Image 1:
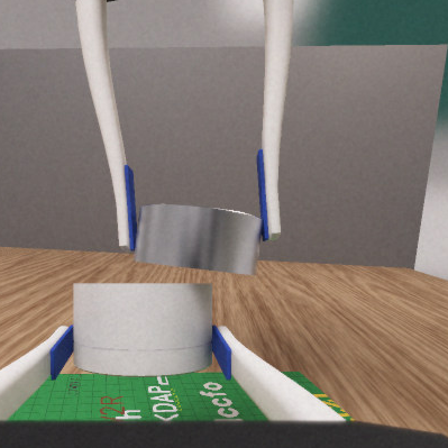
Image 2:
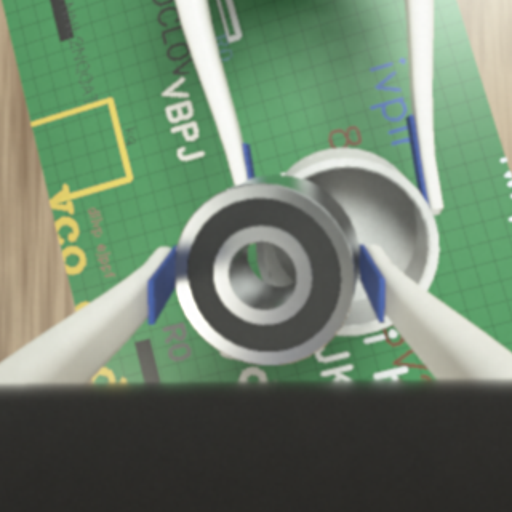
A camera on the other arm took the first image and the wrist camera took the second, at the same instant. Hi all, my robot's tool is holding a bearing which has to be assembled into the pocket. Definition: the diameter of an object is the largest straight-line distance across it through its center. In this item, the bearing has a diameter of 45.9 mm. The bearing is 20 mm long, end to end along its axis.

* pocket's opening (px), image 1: (143, 283)
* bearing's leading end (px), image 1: (193, 268)
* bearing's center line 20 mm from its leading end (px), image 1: (200, 215)
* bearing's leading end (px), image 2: (277, 255)
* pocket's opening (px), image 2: (346, 248)
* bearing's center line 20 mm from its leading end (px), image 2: (262, 275)
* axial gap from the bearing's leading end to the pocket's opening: 6 mm
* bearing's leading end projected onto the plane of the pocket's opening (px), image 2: (279, 250)
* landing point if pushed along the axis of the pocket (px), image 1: (194, 283)

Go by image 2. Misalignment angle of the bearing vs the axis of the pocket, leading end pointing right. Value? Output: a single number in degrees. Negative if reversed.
7

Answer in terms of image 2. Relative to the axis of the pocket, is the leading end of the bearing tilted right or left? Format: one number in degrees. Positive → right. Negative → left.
7

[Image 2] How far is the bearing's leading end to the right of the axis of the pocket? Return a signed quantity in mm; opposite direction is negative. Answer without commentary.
-19

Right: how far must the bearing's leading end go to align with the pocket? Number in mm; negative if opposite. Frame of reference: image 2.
19

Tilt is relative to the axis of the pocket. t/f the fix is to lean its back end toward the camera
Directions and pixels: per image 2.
false

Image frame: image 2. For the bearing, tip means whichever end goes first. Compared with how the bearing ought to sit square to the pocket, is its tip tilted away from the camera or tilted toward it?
Away from the camera
